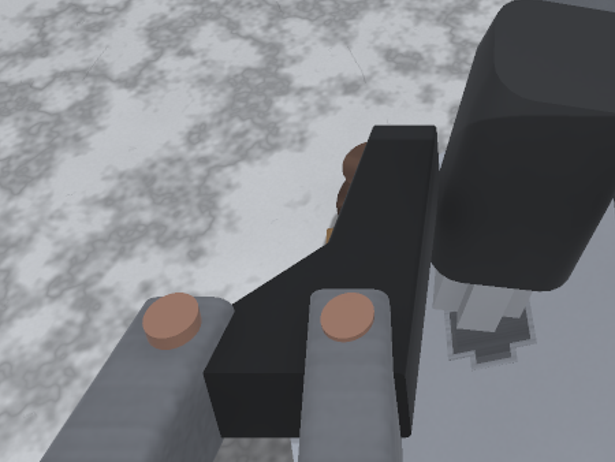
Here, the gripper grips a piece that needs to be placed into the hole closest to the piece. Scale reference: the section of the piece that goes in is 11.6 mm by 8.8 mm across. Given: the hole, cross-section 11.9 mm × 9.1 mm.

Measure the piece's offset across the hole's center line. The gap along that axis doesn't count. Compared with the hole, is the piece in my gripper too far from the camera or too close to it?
It's too close to the camera.
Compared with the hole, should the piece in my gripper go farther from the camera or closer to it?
It should go farther from the camera.
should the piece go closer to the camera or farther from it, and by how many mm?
farther from the camera, 7 mm
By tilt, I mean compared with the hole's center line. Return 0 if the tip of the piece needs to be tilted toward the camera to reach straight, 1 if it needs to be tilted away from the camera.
0
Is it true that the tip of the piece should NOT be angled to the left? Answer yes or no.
yes
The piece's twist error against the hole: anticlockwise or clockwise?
The twist error is clockwise.
